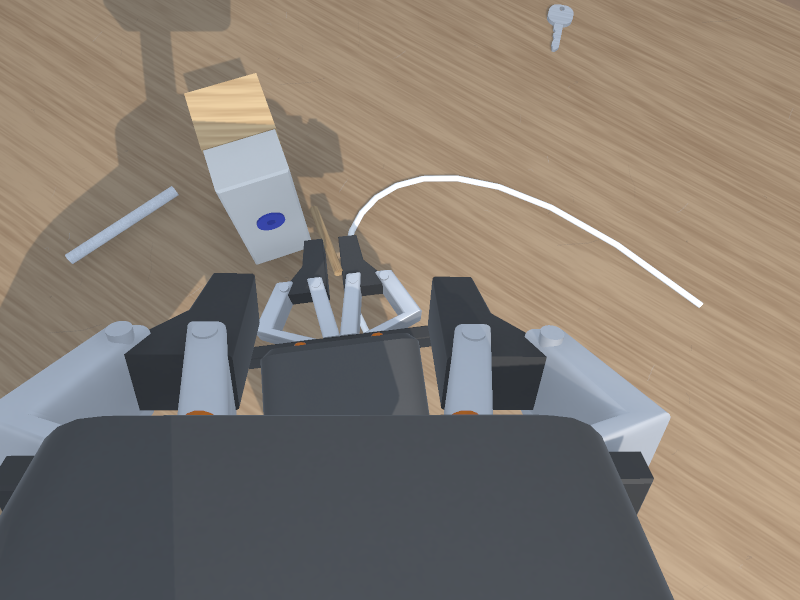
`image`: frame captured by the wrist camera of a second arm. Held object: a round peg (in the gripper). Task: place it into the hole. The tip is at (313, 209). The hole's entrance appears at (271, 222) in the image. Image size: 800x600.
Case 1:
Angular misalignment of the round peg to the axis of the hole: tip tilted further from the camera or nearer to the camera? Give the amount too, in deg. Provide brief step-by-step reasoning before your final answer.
Tip at (313, 209)
30 mm back along its center line: (329, 249)
If it were straight, that would be at (331, 257)
The difference has a component of 6.8 px nearer to the camera
At about 0.86 px/mm, that's 6.8 / 0.86 = 7.9 mm
Its back end leans asin(7.9 / 30) = 15° that way, so its tip points further from the camera
So: 15° further
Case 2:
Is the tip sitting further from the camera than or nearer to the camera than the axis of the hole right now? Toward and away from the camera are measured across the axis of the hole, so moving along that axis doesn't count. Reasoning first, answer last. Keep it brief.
Tip at (313, 209), hole at (271, 222)
Gap along the axis ≈ 4.0 mm
Pushed straight in, it lands at (311, 202)
Its miss has a component of 6.4 px nearer to the camera
Scale that way ≈ 0.97 px/mm
Offset = 6.4 / 0.97 = 6.6 mm
So: nearer
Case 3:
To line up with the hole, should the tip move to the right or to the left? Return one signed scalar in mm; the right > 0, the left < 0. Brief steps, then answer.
Tip at (313, 209), hole at (271, 222)
Gap along the axis ≈ 4.0 mm
Pushed straight in, it lands at (311, 202)
Its miss has a component of 44.4 px to the right
Scale that way ≈ 1.89 px/mm
Offset = 44.4 / 1.89 = 23.5 mm
So: -23.5
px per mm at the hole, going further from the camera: 1.0
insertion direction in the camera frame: [-0.35, -0.88, 0.33]
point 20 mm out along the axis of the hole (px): (281, 254)
